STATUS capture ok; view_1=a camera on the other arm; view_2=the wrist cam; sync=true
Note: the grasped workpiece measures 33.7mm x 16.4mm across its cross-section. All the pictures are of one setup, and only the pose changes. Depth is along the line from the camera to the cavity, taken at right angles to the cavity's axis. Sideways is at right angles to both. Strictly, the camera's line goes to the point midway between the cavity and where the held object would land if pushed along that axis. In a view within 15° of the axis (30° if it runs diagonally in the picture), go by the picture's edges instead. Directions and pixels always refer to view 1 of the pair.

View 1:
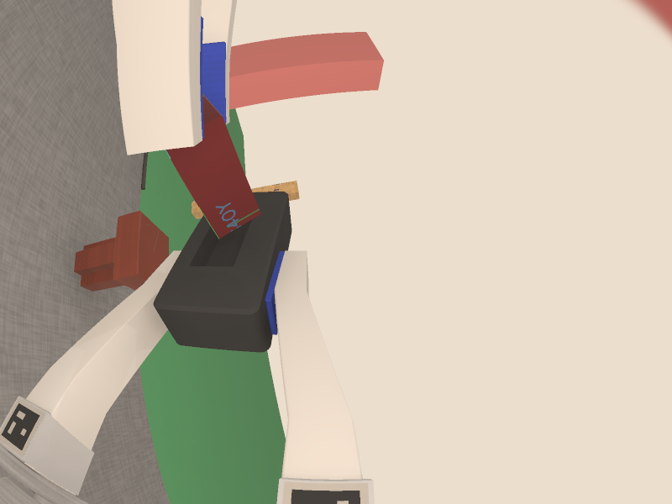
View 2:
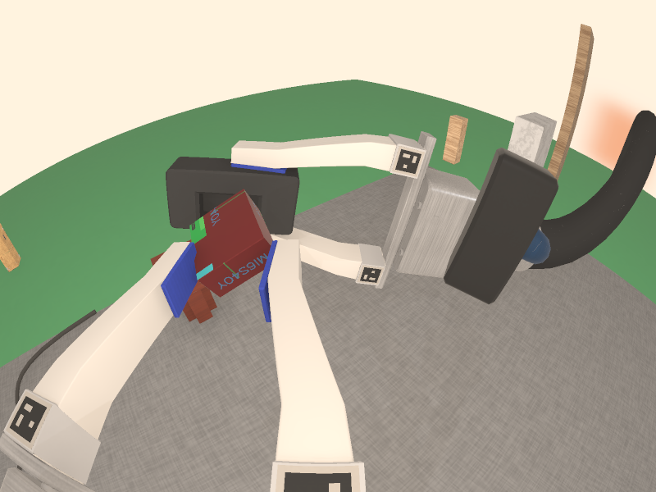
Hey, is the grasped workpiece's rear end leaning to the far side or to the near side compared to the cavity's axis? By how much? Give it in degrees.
13.8 deg to the near side
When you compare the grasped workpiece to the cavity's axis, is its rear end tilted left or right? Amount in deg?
11.8 deg left
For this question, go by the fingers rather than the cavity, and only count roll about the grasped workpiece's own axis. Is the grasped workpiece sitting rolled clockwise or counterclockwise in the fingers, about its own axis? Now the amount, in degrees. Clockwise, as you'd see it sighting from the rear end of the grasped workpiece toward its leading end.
19.3 deg counterclockwise
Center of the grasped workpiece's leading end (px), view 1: (224, 199)
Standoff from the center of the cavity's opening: 16.2 mm

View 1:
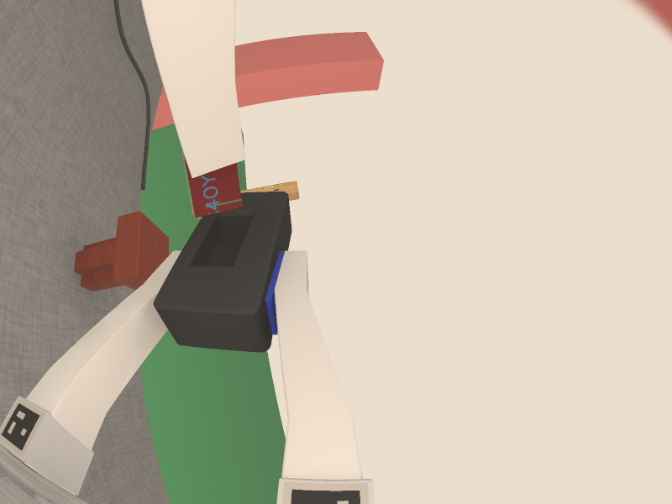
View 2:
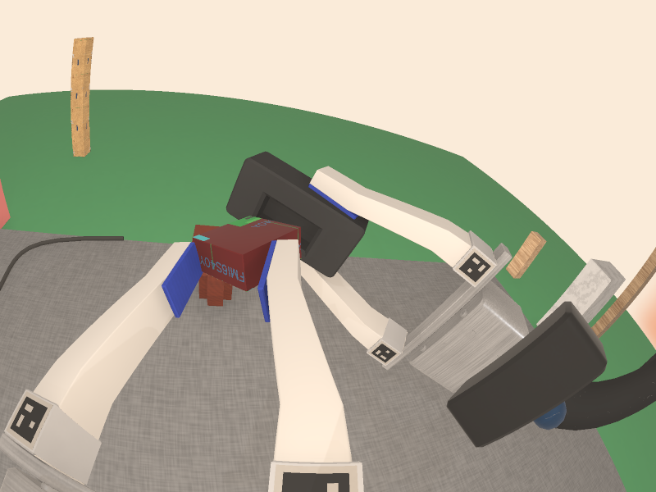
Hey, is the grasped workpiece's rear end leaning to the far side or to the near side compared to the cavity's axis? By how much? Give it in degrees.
16.6 deg to the far side
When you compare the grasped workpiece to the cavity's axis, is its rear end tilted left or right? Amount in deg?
4.1 deg right
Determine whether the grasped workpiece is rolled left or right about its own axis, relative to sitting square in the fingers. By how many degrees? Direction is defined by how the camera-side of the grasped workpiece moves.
2.9 deg left
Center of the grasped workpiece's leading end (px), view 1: (212, 204)
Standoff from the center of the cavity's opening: 13.9 mm

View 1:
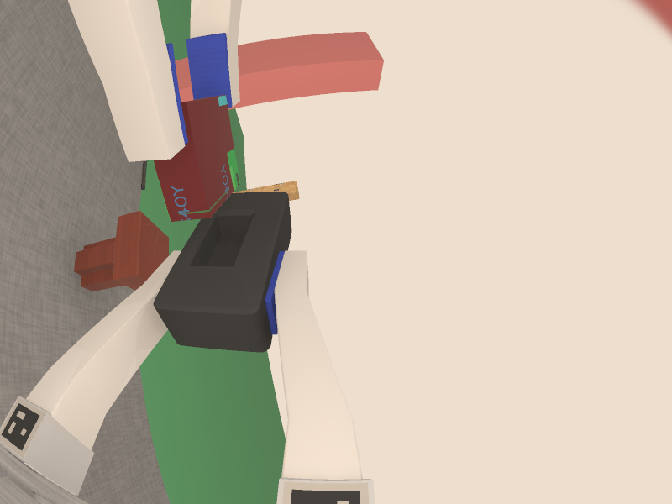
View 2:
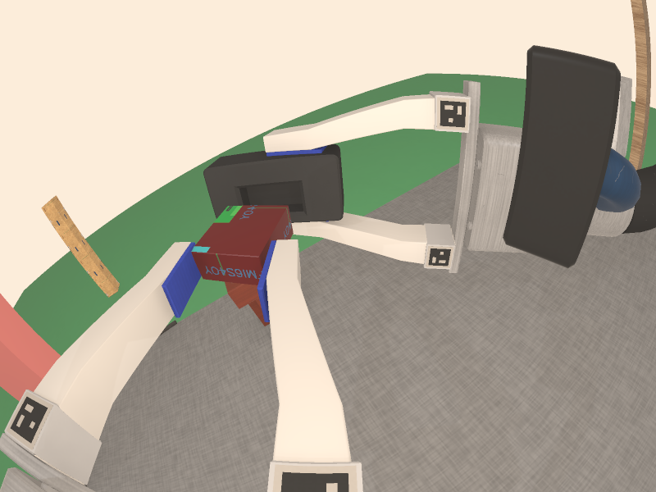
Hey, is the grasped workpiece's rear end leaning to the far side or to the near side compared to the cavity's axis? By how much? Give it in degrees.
7.9 deg to the far side
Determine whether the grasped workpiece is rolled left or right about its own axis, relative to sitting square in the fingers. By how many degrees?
4.1 deg right
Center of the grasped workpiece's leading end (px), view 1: (208, 201)
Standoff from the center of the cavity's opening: 14.1 mm
